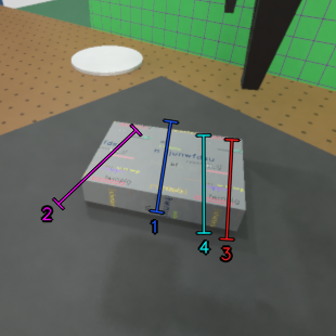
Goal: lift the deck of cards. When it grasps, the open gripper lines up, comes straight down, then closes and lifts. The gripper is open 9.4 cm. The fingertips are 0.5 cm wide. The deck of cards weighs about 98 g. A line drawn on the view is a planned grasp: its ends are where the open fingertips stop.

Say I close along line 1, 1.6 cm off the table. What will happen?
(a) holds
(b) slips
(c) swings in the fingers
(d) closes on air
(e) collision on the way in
a
